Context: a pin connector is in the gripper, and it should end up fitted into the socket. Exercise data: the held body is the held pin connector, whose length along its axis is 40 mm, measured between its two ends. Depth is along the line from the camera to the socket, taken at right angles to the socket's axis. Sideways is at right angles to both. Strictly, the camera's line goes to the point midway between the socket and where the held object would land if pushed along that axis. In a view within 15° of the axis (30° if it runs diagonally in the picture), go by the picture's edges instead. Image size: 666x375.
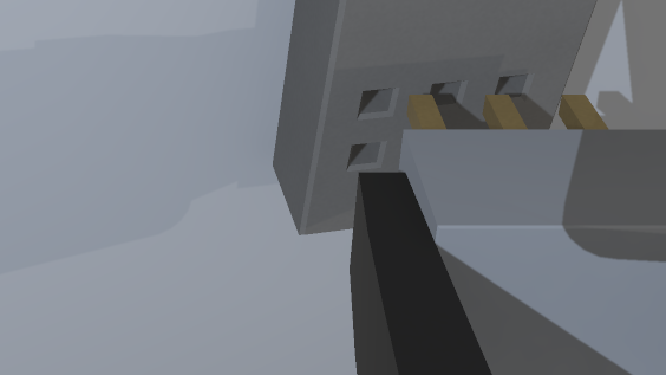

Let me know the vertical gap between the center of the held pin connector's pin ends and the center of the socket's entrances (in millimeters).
9.4 mm

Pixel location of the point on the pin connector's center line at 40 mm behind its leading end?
(572, 306)

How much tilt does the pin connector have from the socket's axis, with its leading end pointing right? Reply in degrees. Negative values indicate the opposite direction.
4

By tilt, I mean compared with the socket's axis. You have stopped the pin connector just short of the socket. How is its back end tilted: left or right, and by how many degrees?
Left, 4°

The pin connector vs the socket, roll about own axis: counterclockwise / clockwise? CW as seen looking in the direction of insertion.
counterclockwise

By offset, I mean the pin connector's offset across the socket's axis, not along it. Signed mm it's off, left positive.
-6.0 mm

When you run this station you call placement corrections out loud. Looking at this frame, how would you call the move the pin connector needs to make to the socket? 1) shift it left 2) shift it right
1

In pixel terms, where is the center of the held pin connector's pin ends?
(490, 136)

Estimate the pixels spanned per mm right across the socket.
6.0

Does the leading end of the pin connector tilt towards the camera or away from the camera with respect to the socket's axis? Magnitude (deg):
away, 16 degrees

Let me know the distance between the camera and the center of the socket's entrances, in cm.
17.9 cm

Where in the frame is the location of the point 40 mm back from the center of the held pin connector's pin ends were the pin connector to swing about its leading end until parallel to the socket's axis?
(619, 344)

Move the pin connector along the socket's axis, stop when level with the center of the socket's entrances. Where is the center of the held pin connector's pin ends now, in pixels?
(466, 98)

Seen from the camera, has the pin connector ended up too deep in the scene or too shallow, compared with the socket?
Too shallow

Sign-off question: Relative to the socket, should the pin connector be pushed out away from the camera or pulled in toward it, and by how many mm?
Out away from the camera, 2.2 mm

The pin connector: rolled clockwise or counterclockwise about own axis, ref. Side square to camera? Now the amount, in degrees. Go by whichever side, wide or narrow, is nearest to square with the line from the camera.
clockwise, 29 degrees

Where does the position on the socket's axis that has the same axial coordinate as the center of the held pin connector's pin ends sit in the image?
(461, 162)

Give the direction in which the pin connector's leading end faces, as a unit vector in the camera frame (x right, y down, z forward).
[0.00, -0.48, 0.88]

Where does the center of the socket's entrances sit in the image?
(438, 123)

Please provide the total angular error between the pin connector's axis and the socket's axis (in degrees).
16 degrees
